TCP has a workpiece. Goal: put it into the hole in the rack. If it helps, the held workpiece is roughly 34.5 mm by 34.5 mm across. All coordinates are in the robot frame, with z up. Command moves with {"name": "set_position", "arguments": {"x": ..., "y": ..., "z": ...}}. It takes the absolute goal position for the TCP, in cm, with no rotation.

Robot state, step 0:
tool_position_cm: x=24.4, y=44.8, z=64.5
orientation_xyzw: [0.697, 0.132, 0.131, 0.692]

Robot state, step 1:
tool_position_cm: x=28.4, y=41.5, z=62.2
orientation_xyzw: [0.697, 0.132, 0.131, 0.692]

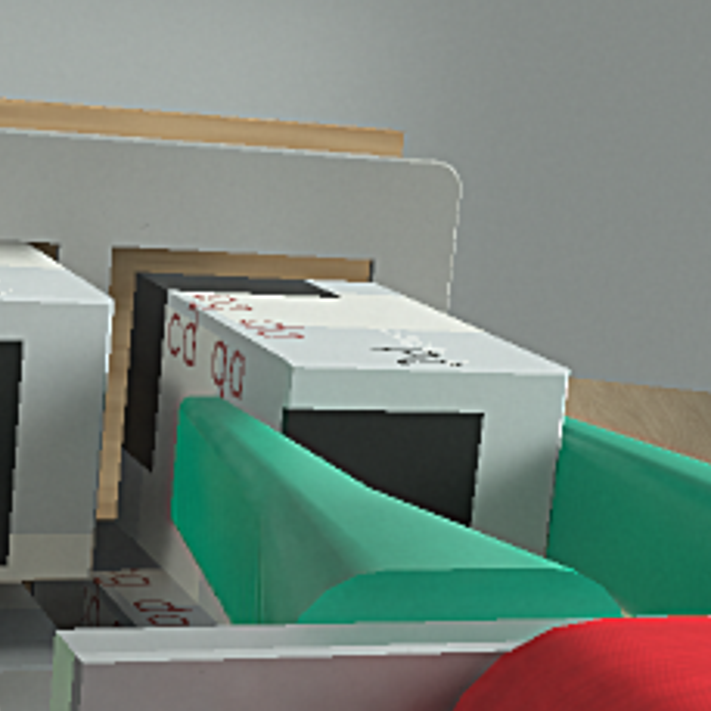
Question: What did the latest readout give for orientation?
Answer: [0.697, 0.132, 0.131, 0.692]

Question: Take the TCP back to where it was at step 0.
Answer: {"name": "set_position", "arguments": {"x": 24.4, "y": 44.8, "z": 64.5}}
